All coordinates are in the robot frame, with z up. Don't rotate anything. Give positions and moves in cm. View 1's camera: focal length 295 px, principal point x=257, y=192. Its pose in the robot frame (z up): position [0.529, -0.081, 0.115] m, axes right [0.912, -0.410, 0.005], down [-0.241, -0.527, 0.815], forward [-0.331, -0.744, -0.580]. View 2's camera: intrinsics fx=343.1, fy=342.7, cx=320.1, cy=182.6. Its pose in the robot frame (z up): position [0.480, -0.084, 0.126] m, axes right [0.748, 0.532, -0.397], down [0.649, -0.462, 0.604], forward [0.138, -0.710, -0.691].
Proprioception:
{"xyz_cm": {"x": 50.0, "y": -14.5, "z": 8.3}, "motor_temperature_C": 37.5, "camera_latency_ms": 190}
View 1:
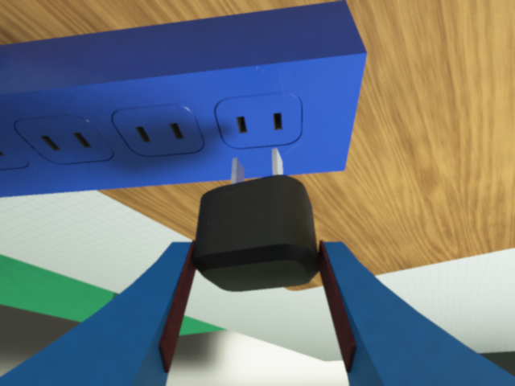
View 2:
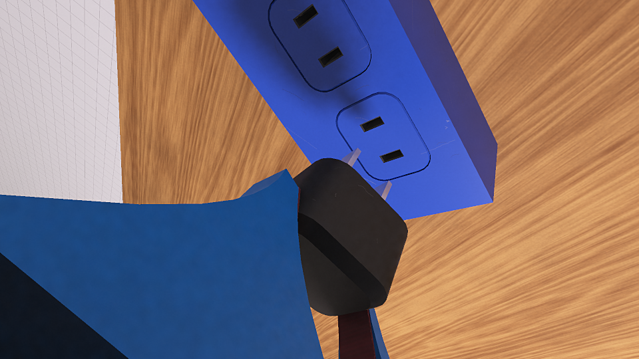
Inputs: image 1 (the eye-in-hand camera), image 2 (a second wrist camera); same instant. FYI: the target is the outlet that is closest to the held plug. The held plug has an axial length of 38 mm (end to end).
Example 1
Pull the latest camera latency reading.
190 ms

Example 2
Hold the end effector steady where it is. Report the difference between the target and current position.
{"x": 0.0, "y": 0.0, "z": 0.0}
